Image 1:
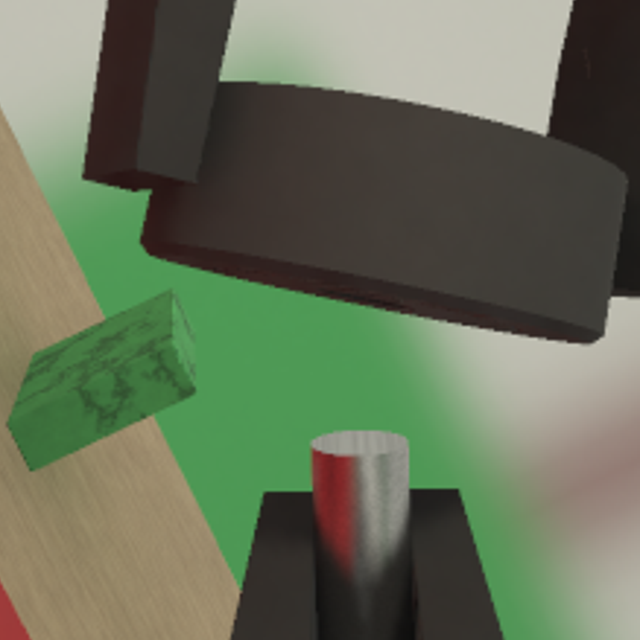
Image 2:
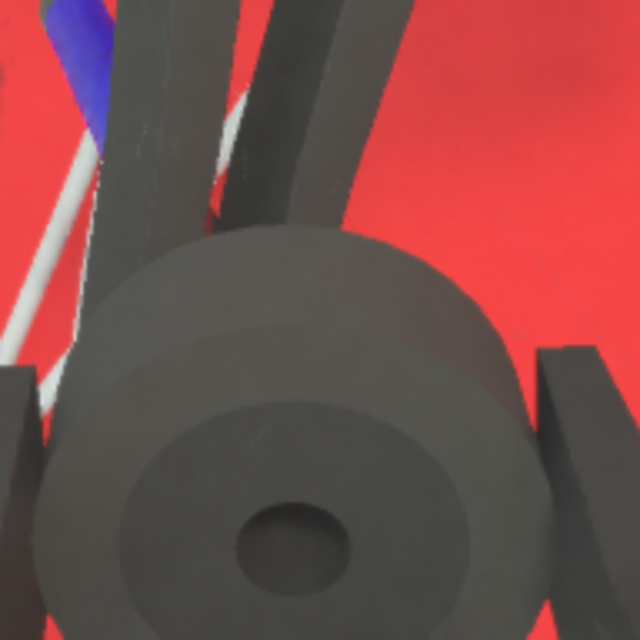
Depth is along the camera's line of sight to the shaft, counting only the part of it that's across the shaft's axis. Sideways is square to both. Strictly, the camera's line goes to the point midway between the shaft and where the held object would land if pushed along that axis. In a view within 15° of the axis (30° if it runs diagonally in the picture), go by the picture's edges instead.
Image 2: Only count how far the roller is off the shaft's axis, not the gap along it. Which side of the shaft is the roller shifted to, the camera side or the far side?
The camera side, 2 mm.
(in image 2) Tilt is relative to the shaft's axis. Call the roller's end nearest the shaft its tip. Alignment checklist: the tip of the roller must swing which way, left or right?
left
